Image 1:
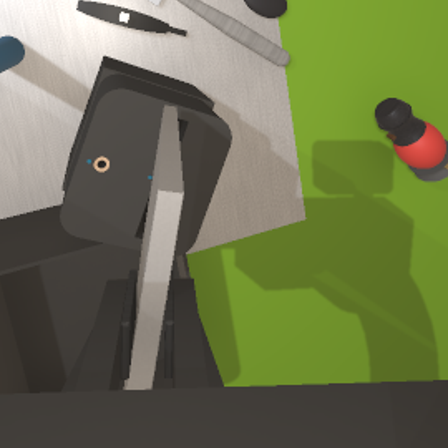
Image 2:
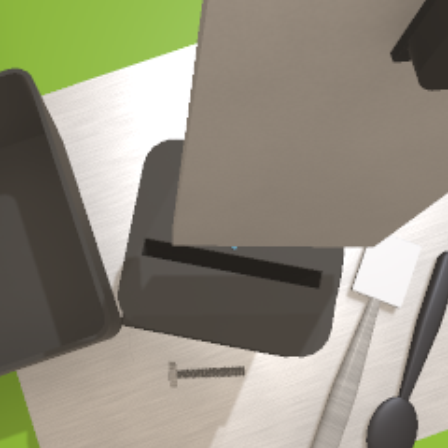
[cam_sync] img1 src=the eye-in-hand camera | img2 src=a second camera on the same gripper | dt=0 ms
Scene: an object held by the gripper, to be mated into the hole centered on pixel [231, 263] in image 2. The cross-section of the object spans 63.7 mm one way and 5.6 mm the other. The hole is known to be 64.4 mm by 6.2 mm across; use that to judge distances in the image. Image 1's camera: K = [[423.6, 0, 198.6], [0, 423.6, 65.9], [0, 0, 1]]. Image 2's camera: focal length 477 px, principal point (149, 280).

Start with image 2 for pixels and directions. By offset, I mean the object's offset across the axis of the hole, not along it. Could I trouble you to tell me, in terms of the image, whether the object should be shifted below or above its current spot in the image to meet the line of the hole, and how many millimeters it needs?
Below, 5.2 mm
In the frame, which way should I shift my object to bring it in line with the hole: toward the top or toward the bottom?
bottom
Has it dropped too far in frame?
No
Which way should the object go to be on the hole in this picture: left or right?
left
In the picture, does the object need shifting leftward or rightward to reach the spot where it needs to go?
It needs shifting leftward.
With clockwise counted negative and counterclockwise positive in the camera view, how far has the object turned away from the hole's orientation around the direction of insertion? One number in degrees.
+10°
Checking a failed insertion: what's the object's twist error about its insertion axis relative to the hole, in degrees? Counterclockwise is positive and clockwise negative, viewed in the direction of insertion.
10°
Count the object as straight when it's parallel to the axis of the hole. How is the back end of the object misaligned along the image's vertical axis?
Tilted up
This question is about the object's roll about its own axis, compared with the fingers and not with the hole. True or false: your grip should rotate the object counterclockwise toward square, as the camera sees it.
True
